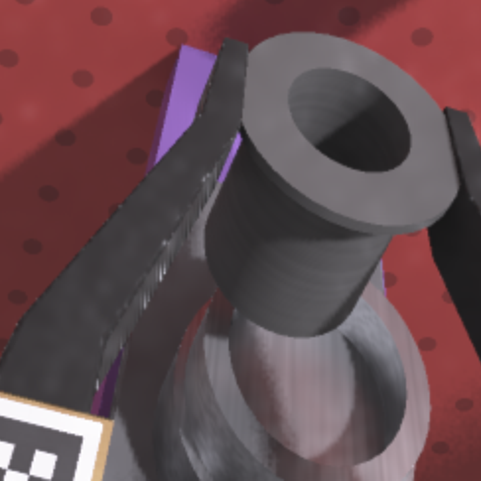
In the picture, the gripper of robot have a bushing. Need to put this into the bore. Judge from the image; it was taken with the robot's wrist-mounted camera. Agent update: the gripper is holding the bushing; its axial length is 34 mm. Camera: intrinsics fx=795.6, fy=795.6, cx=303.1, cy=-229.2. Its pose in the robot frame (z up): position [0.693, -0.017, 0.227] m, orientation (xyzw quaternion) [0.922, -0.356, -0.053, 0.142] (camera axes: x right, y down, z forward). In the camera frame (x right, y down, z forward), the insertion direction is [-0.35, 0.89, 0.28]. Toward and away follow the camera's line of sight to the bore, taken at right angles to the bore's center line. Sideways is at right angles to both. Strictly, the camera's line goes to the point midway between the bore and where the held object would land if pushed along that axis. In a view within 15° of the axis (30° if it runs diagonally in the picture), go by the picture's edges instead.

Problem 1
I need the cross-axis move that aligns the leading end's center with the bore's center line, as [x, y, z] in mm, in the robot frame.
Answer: [5.7, -11.0, 6.7]

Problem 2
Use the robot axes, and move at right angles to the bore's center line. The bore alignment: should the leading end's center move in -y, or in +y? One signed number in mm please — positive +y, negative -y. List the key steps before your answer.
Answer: Move right ≈ 14.1 mm, along [0.42, -0.81, 0.40]
Move away from the camera ≈ -1.2 mm, along [0.18, -0.36, -0.92]
y: 14.1 × -0.81 + -1.2 × -0.36 = -11.0 mm
Final answer: -11.0

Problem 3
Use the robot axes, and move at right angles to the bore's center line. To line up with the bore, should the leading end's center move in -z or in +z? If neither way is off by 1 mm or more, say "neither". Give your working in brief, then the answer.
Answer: Move right ≈ 14.1 mm, along [0.42, -0.81, 0.40]
Move away from the camera ≈ -1.2 mm, along [0.18, -0.36, -0.92]
z: 14.1 × 0.4 + -1.2 × -0.92 = 6.7 mm
Final answer: +z

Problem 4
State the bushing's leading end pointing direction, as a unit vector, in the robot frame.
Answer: [-0.89, -0.46, -0.03]

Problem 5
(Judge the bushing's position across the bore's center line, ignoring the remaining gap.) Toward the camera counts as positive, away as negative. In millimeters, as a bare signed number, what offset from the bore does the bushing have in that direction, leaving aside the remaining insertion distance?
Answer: -1.2

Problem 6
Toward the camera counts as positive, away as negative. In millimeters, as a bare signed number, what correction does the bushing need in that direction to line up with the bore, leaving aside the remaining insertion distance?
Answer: 1.2

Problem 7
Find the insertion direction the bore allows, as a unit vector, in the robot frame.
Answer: [-0.89, -0.46, 0.00]

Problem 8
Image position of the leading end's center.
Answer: (283, 252)

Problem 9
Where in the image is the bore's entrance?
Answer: (318, 357)

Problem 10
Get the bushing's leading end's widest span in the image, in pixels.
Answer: 175 px

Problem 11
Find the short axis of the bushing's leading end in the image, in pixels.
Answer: 135 px

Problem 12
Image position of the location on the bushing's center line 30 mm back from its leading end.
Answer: (341, 133)

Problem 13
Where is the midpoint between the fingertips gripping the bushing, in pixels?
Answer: (334, 107)

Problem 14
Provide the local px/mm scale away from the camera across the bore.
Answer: 4.8

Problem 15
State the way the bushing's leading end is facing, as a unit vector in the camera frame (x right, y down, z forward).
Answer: [-0.35, 0.88, 0.31]

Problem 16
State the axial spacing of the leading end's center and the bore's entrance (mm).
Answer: 14.2 mm

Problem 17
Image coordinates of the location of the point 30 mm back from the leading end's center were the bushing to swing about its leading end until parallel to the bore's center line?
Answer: (341, 130)

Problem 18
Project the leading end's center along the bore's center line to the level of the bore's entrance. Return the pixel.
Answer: (258, 305)

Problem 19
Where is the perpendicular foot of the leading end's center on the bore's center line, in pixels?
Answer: (346, 303)
